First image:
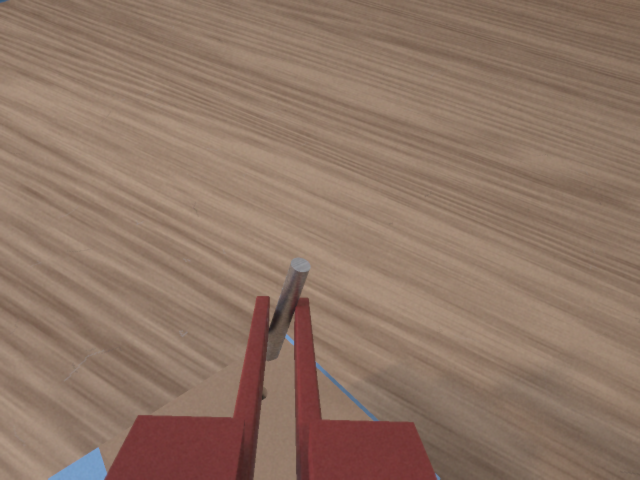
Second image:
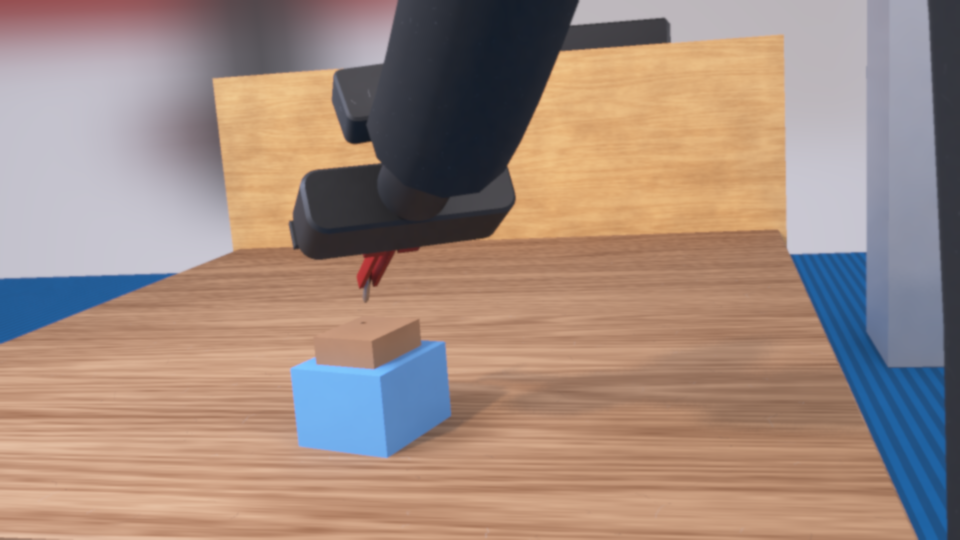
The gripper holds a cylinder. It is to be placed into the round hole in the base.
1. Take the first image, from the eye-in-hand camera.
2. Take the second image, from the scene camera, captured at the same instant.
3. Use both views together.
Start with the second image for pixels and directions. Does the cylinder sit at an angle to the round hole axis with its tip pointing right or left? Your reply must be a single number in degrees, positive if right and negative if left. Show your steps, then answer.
Tip at [365, 302]
10 mm back along its center line: [366, 288]
If it were straight, that would be at [364, 288]
The difference has a component of 2.8 px right
At about 1.47 px/mm, that's 2.8 / 1.47 = 1.9 mm
Its rear end leans asin(1.9 / 10) = 11° that way, so its tip points left
Answer: -11
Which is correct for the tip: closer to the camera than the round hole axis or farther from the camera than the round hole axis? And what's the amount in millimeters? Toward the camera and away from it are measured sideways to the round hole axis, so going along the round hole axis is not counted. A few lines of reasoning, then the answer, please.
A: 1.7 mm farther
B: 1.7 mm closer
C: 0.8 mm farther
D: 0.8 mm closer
The second image: tip at [365, 302], round hole at [364, 322]
The first image: tip at [268, 359], round hole at [258, 393]
Let g be the gap along the axis, d the offset away from the second image's camera, and s the offset to the right in the second image
s ≈ 2.0 mm
In the second image it looks 13.5 mm out along the axis: 0.97 g + 0.23 d = 13.5
In the first image it looks 8.6 mm out along the axis: 0.57 g + 0.79 d - 0.23 s = 8.6
Solving: g = 13.5 mm, d = 1.7 mm
Answer: A
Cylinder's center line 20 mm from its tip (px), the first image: [285, 309]
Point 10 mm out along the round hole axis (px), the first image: [258, 370]
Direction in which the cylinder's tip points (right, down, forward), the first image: [-0.26, 0.73, 0.63]
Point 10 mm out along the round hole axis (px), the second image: [363, 308]
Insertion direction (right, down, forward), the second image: [0.07, 0.98, 0.19]
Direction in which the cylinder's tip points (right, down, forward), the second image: [-0.11, 0.99, 0.12]
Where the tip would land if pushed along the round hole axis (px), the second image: [367, 321]
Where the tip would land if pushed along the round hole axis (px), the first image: [267, 389]
